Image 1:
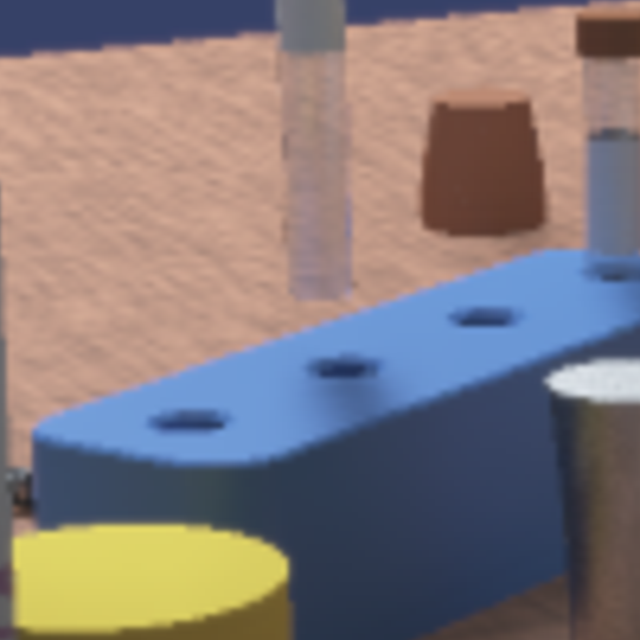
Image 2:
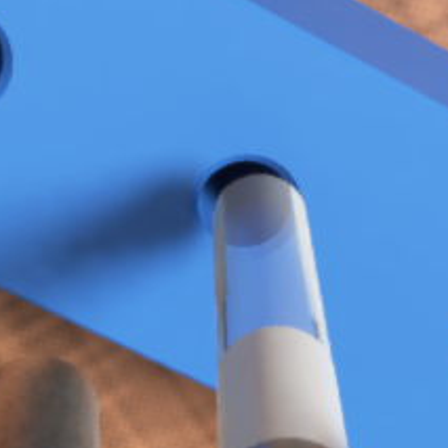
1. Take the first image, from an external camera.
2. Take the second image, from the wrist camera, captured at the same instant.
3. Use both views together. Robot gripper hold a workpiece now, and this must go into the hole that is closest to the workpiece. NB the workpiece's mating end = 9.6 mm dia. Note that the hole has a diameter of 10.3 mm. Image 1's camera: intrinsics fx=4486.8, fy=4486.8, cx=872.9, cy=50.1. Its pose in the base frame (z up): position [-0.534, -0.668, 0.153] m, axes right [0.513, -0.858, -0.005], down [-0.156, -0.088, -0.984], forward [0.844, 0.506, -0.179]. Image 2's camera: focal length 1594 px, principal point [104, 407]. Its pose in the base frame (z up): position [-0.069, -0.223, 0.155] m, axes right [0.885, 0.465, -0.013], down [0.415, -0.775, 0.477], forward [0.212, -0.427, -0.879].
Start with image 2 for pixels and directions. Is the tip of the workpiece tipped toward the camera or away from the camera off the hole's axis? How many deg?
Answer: Away, 1 deg
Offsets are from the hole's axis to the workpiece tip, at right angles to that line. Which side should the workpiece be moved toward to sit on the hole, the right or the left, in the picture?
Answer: left
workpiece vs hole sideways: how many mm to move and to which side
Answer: 1.3 mm, left
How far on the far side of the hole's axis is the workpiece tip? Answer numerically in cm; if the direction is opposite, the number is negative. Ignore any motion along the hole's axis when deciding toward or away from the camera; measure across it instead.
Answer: -0.32
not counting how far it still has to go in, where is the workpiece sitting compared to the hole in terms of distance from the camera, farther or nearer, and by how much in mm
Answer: nearer, 3.2 mm
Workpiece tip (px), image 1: [320, 293]
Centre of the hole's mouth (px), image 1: [345, 366]
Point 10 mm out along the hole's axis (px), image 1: [343, 300]
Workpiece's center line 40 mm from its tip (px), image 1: [310, 25]
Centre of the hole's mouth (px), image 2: [245, 208]
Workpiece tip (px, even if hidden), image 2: [258, 215]
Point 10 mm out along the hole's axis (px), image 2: [251, 243]
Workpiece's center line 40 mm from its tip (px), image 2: [277, 396]
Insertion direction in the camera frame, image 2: [0.01, -0.48, 0.88]
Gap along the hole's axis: 1.08 cm
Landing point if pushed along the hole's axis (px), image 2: [251, 178]
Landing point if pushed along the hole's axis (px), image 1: [322, 365]
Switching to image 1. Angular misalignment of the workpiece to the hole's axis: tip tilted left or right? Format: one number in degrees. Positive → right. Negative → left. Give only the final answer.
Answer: 1
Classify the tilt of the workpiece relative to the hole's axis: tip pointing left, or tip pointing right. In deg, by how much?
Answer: Right, 1 deg
